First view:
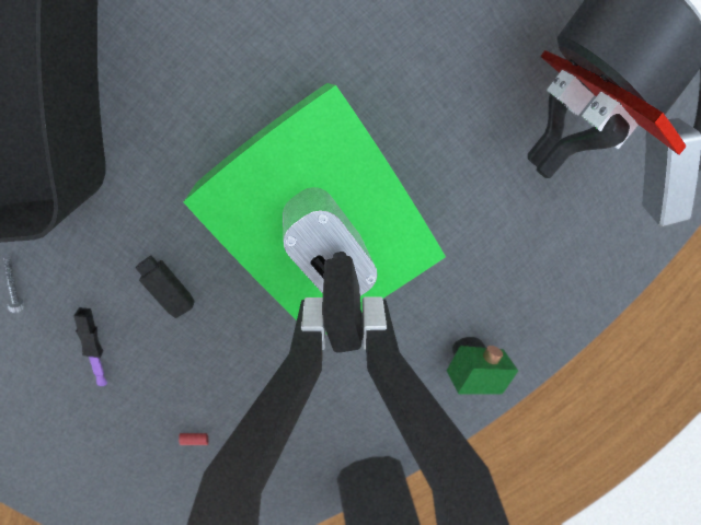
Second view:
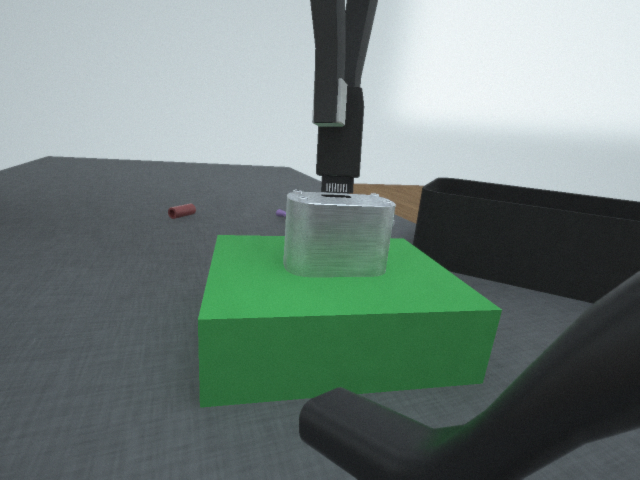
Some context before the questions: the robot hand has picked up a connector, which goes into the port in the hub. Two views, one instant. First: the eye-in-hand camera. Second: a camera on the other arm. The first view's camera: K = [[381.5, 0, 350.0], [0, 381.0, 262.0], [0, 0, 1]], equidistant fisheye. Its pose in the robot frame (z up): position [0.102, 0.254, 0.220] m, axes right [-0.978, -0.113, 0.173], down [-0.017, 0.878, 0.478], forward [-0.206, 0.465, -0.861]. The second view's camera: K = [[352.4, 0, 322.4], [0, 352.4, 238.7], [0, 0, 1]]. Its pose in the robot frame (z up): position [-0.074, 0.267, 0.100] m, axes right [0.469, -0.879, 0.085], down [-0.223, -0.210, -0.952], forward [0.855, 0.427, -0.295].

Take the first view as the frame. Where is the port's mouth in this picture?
[323, 268]

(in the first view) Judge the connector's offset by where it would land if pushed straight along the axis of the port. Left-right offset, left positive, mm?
-9 mm

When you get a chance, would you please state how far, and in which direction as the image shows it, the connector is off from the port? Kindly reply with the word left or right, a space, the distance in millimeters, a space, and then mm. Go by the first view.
right 9 mm

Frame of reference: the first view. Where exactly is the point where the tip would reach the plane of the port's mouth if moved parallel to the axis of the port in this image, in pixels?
[341, 261]

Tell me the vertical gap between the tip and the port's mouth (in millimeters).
3 mm

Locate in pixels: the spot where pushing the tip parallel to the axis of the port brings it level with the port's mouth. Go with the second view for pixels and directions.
[336, 199]

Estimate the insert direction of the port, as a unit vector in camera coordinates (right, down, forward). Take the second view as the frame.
[-0.08, 0.95, 0.29]

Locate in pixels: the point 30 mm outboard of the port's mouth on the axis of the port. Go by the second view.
[342, 131]

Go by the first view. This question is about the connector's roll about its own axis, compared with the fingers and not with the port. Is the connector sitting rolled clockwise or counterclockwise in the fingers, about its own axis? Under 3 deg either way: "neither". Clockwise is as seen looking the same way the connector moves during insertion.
counterclockwise

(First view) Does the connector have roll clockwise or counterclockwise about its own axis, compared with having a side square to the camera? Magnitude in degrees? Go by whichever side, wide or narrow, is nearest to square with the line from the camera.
counterclockwise, 13 deg

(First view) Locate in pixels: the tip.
[342, 264]

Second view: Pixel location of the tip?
[337, 192]

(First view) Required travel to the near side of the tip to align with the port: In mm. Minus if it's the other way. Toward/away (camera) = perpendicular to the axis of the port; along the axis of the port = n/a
-1

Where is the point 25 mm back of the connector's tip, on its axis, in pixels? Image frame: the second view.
[340, 136]

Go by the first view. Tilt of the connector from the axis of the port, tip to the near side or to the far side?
near side

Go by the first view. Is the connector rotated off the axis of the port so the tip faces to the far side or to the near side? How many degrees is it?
near side, 3 deg

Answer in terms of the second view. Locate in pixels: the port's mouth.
[336, 196]

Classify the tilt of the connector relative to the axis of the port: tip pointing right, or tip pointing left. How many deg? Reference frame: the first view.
right, 10 deg

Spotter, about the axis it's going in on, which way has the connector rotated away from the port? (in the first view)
Clockwise

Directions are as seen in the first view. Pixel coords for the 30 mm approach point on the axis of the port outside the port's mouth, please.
[332, 306]

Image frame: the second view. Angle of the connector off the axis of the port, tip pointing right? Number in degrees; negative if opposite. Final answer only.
2

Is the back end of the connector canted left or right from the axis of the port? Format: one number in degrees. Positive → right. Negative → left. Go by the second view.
-2
